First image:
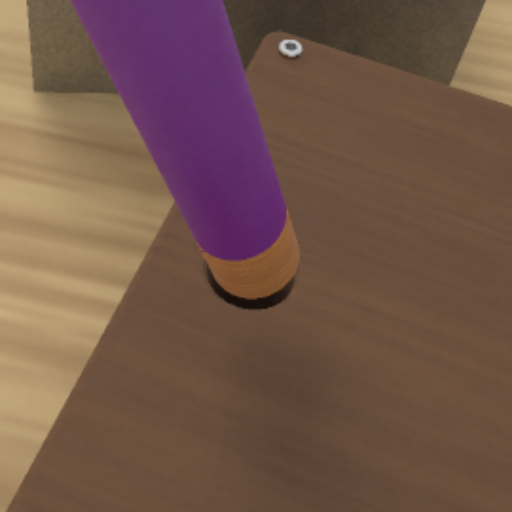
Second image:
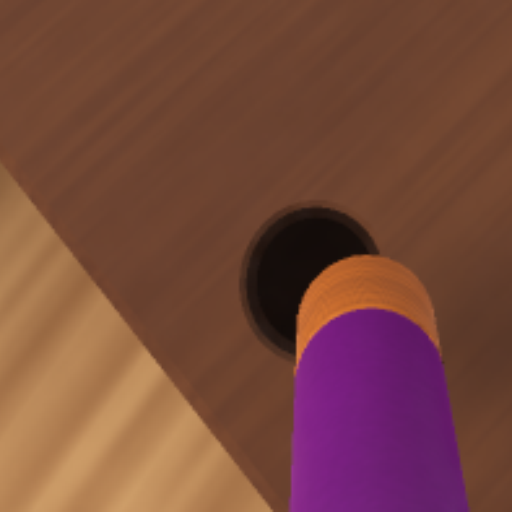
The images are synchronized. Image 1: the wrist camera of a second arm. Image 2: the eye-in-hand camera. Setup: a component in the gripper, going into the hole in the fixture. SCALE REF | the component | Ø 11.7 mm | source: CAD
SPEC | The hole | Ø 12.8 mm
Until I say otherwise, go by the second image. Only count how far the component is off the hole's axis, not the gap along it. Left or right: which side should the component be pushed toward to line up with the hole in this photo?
left

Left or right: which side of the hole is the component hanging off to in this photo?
right

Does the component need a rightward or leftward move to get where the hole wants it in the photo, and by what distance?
Leftward, 4.4 mm

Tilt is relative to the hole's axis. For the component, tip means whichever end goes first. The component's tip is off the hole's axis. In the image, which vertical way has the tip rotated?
Up

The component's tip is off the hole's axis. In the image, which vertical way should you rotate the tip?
Down

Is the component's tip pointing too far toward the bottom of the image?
No

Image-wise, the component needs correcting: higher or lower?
Higher

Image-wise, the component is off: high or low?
Low

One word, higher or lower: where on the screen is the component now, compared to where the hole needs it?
lower
